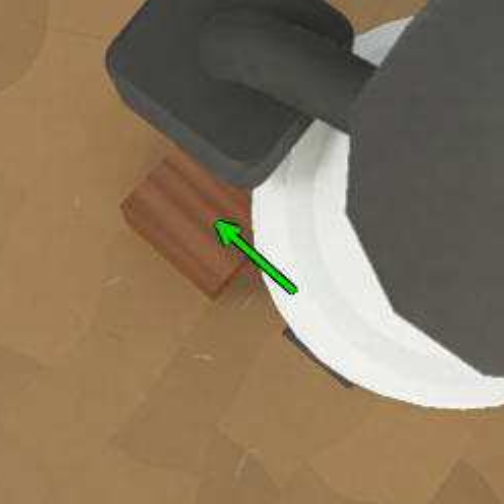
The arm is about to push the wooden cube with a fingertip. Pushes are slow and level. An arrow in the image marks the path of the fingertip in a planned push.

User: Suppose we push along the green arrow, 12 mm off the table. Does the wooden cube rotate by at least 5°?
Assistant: No.
